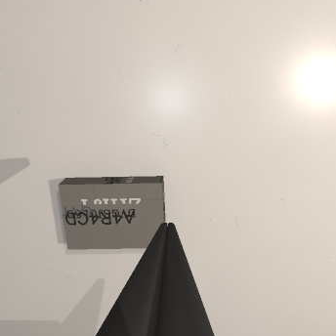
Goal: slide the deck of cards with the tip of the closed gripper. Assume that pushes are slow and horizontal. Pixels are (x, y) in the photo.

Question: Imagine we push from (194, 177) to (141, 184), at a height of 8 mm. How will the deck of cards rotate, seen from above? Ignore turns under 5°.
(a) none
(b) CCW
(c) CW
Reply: b
